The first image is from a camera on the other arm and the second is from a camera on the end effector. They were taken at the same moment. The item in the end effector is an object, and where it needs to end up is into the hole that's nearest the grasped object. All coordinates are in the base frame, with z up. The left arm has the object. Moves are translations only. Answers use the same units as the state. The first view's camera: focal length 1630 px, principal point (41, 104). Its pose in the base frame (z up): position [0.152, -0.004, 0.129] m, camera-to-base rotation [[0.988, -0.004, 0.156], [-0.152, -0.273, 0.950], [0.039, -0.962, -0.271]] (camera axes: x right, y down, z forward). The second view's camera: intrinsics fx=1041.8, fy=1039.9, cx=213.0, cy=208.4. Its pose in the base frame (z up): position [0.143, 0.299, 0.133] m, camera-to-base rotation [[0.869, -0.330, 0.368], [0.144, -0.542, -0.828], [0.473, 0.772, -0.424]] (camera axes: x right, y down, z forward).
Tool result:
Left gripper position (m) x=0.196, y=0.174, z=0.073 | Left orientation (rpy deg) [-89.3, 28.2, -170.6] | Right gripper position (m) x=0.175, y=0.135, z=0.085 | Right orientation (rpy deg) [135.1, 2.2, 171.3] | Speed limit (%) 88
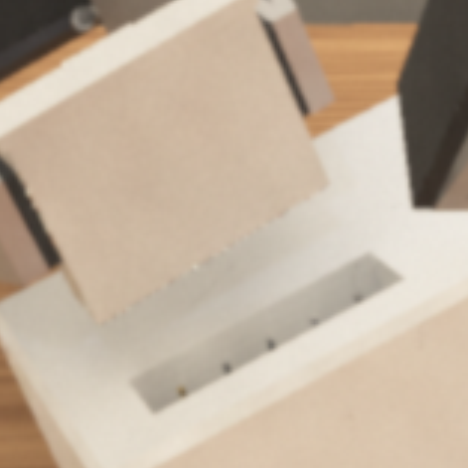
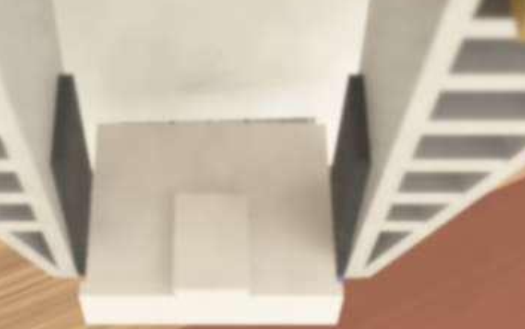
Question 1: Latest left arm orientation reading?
[-89.3, 28.2, -170.6]
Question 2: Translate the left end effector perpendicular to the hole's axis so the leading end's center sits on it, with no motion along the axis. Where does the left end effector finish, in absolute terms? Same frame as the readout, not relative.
x=0.198, y=0.163, z=0.073
